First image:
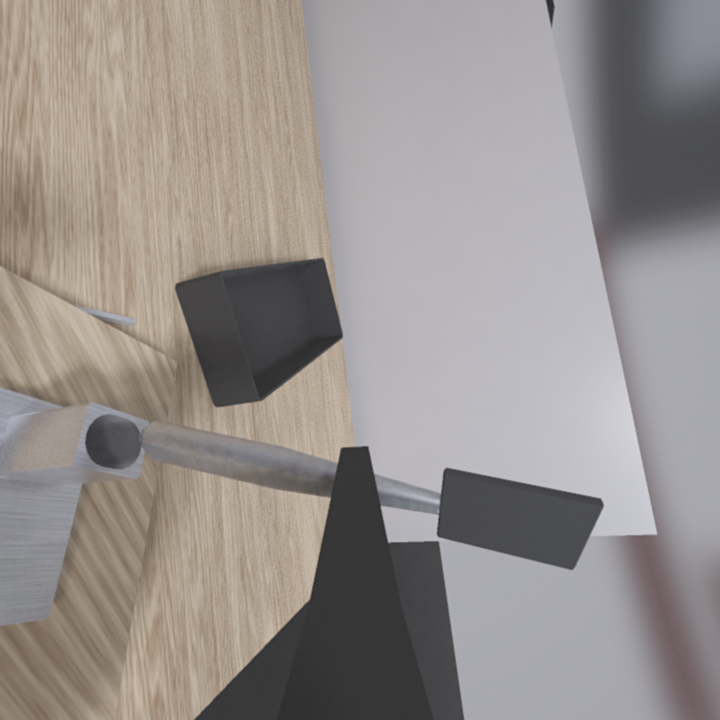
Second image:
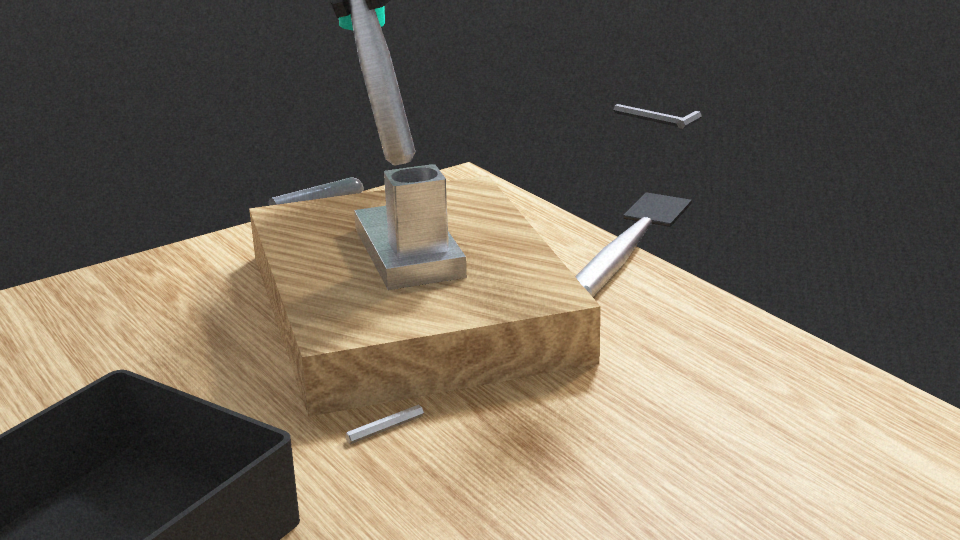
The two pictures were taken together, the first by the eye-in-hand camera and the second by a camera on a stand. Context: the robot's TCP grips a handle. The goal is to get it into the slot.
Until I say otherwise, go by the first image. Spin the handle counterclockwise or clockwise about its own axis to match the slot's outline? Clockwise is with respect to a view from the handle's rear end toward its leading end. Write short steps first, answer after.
Across its leading end, its midline runs from (140, 444) to (153, 432)
Matched to the slot, that would run from (143, 447) to (150, 429)
So it's rolled about 33° clockwise
Answer: counterclockwise
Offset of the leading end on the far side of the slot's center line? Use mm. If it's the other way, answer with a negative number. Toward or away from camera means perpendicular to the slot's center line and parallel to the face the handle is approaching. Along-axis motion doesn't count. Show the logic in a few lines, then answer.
The first image: leading end at (147, 438), slot at (115, 441)
The second image: leading end at (402, 163), slot at (414, 175)
Let g be the gap along the axis, d the offset away from the first image's camera, and s the offset downward in the first image
s ≈ 0.3 mm
In the first image it looks 10.0 mm out along the axis: 0.66 g + 0.75 d = 10.0
In the second image it looks 6.2 mm out along the axis: 0.93 g - 0.2 d + 0.31 s = 6.2
Solving: g = 7.9 mm, d = 6.4 mm
Answer: 6.4
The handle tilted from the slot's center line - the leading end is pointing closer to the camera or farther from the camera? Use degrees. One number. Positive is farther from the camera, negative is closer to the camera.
-3
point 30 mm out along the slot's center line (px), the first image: (183, 432)
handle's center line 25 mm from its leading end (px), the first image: (205, 451)
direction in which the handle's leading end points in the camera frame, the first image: [-0.95, -0.14, 0.27]
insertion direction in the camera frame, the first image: [-0.94, 0.16, 0.30]
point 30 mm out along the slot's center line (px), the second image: (411, 117)
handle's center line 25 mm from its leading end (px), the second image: (389, 113)
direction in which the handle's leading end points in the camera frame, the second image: [0.24, 0.94, 0.24]
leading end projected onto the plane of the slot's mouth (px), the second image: (403, 177)
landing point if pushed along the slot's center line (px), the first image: (130, 440)
